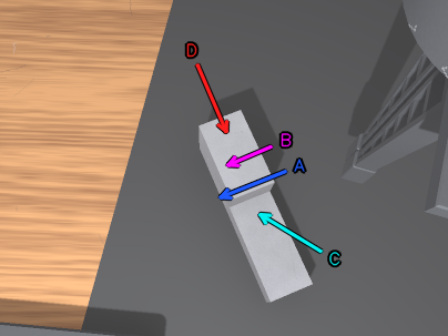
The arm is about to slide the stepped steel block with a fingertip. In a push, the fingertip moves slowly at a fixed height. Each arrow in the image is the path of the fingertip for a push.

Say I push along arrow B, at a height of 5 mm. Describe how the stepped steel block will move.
It slides, and turns counterclockwise by about 20° (seen from above).
